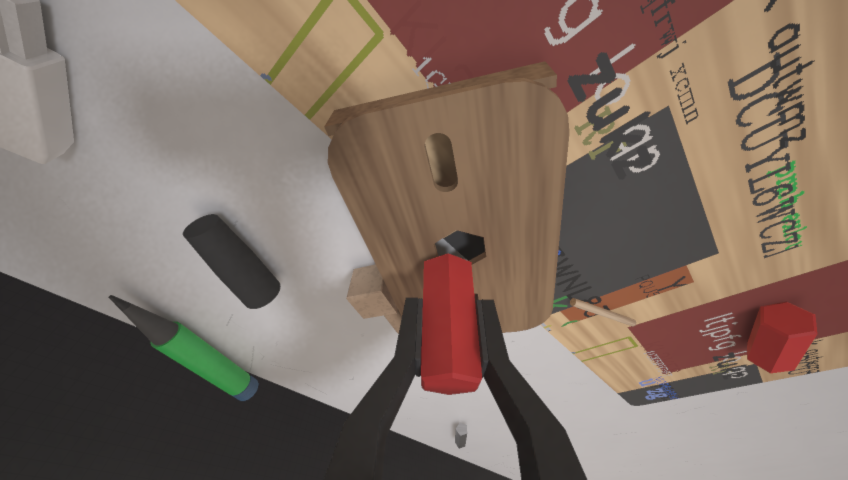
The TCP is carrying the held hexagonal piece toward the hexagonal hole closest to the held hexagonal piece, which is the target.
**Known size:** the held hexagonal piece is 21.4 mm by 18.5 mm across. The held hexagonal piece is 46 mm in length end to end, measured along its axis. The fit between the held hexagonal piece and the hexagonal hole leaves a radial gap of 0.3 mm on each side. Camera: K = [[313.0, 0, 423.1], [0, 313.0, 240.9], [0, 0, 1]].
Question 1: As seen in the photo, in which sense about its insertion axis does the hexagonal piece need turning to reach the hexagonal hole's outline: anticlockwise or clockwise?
anticlockwise

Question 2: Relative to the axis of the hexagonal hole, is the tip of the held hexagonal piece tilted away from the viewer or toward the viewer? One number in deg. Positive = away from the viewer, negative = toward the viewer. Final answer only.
-6

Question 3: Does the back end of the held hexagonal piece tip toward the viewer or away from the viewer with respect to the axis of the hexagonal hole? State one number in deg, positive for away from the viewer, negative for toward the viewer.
+6

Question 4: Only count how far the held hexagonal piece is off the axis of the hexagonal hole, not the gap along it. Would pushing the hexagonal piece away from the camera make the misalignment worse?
Yes
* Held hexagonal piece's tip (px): (446, 267)
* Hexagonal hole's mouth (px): (460, 250)
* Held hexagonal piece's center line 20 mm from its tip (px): (448, 312)
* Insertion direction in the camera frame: [0.03, -0.70, 0.72]
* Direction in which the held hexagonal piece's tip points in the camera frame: [0.02, -0.77, 0.64]
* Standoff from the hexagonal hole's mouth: 1 mm
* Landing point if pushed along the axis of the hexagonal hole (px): (446, 265)
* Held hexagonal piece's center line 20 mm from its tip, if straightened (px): (447, 309)
